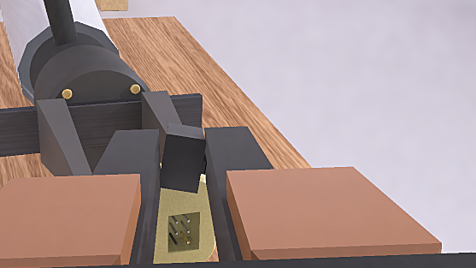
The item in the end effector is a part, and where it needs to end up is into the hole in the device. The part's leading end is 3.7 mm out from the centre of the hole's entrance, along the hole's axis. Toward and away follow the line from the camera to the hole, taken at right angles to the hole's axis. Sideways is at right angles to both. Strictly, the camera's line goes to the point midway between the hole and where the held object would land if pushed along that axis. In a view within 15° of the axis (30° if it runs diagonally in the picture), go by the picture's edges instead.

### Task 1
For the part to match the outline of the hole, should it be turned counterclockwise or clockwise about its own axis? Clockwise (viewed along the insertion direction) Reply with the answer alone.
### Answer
Counterclockwise

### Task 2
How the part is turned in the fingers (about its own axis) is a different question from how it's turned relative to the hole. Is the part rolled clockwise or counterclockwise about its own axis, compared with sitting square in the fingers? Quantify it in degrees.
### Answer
11 degrees clockwise

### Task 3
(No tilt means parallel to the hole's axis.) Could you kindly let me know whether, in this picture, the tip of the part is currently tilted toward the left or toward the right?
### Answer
The tip is tilted toward the right.

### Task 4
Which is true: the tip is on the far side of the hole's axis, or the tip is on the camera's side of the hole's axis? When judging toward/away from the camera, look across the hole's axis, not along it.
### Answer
Camera's side

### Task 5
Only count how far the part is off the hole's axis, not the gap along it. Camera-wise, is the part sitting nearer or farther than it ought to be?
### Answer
nearer

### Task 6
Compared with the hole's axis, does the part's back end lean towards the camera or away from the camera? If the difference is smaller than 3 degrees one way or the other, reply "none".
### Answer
Towards

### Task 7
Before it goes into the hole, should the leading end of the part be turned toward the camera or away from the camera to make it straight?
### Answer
toward
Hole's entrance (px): (183, 233)
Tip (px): (181, 146)
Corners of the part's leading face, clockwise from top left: (168, 122), (202, 127), (194, 170), (161, 165)
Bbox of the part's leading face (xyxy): [161, 122, 202, 170]
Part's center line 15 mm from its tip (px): (181, 157)
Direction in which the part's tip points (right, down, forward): [-0.02, -0.20, 0.98]
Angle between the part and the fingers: 0 degrees
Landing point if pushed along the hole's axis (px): (178, 142)
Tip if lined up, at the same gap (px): (187, 238)
